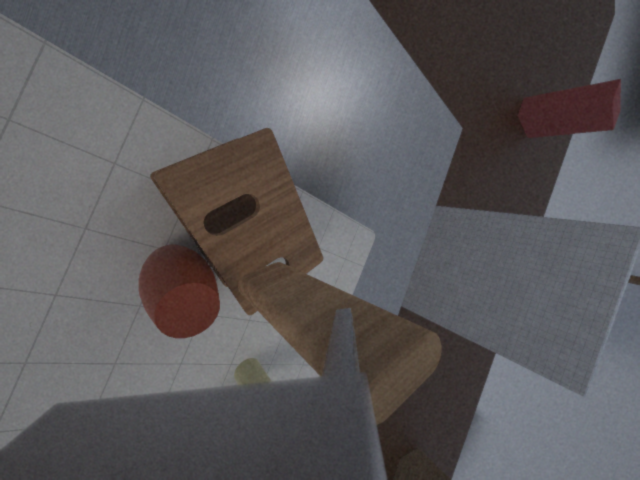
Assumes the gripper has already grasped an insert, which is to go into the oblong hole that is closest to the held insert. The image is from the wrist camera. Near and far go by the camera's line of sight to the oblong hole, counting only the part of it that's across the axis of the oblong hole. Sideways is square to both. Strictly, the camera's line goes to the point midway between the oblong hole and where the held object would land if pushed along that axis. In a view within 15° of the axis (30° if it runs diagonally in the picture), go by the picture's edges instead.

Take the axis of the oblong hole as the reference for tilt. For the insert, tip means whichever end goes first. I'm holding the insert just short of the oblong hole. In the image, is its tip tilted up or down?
Down

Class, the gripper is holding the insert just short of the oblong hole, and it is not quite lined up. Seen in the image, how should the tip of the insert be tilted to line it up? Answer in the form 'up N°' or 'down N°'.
up 2°

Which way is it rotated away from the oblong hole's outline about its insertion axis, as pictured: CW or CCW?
CW

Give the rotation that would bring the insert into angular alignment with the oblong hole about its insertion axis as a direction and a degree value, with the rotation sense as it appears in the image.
anticlockwise 13 deg

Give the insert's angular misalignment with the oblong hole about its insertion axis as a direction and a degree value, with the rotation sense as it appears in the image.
clockwise 13 deg

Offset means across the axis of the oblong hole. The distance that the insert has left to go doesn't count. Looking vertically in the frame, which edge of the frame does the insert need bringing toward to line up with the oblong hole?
The top edge

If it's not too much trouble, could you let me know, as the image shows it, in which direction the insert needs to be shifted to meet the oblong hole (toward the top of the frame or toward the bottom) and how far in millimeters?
Toward the top of the frame, 3.3 mm

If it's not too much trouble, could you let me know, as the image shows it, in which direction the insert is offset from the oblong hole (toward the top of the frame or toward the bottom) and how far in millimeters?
Toward the bottom of the frame, 3.3 mm

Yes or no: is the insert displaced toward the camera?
Yes

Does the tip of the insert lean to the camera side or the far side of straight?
It leans to the far side, by 6°.

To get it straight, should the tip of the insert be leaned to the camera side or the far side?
Lean it 6° to the camera side.

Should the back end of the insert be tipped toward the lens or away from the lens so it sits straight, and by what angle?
Away from the lens, 6°
